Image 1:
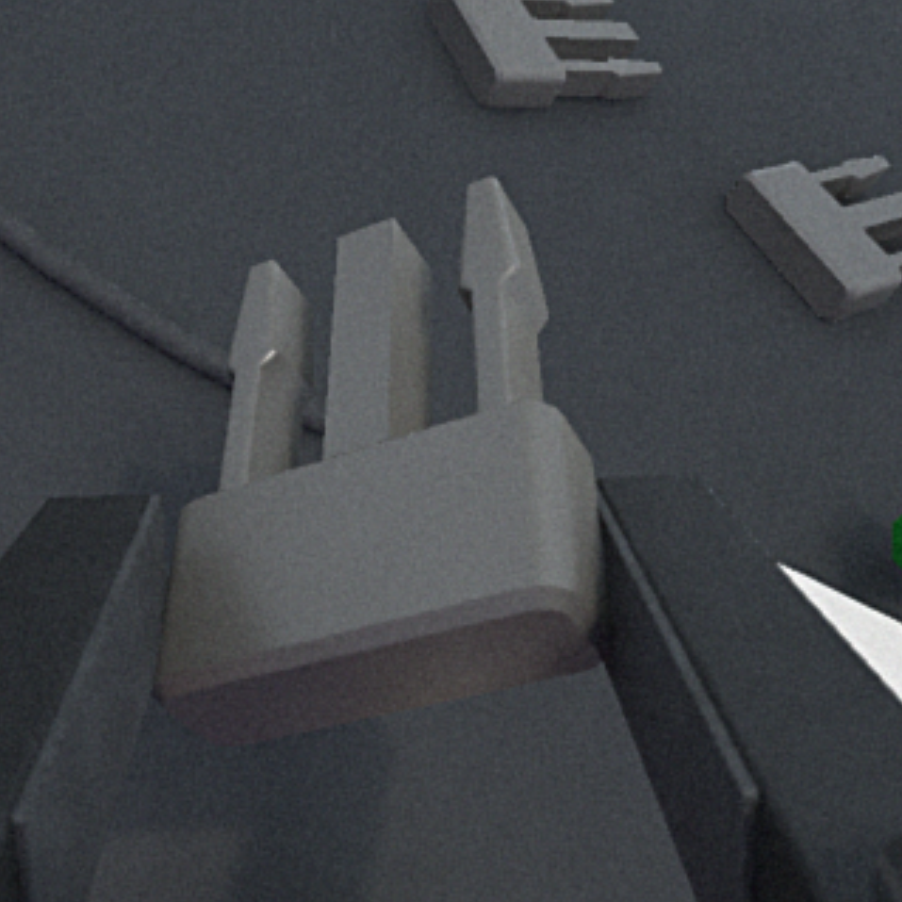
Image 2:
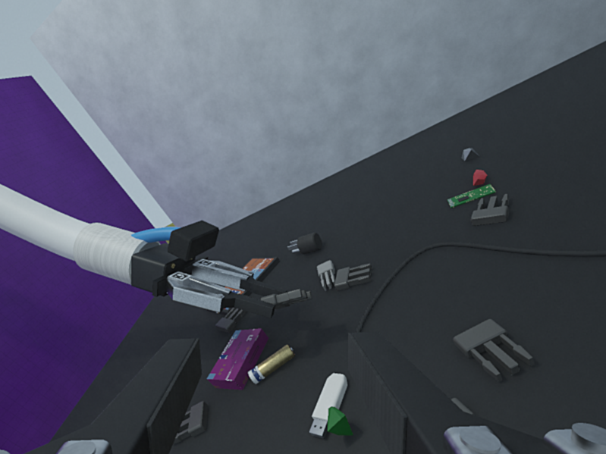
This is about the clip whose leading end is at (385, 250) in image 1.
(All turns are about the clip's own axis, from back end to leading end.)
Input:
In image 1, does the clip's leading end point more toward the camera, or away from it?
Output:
away
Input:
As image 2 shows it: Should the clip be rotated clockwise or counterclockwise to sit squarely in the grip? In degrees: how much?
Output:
counterclockwise, 27.2 deg
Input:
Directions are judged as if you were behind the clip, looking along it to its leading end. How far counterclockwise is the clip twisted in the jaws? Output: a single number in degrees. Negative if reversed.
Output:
+27.2
